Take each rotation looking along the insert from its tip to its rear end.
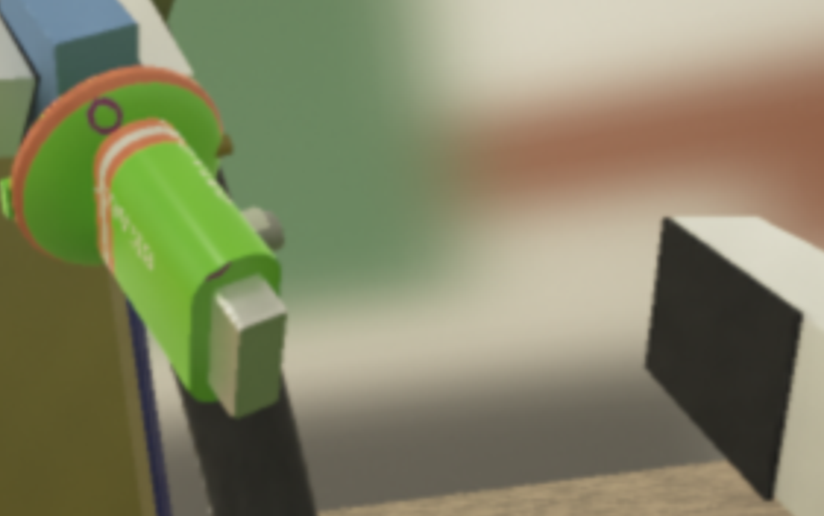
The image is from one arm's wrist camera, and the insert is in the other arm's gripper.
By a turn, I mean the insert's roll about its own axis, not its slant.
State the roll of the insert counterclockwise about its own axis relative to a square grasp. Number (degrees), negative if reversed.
16

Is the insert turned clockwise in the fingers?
no
